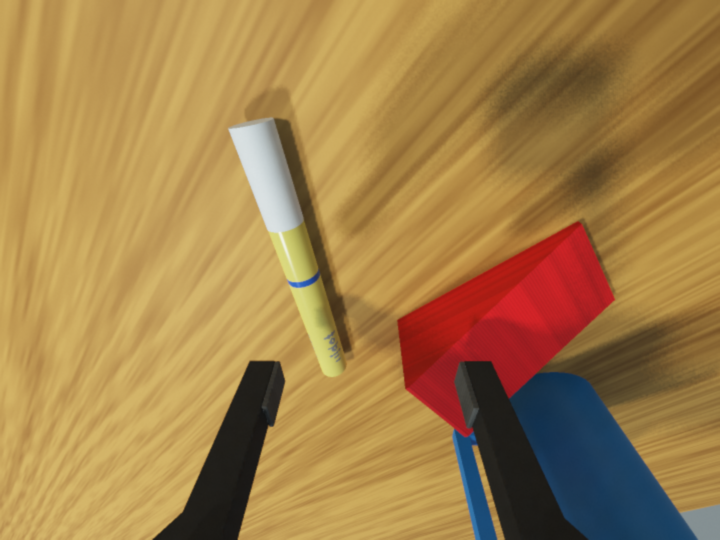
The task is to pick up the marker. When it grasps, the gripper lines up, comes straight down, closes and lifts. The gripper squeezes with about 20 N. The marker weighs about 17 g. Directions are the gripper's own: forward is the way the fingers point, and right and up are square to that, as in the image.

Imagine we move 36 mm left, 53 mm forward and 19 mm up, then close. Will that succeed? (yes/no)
yes

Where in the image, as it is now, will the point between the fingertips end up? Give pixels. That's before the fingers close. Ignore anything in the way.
(293, 253)

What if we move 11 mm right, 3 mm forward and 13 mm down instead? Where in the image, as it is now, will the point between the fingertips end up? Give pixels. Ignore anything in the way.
(396, 384)

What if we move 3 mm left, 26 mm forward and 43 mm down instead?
(363, 378)
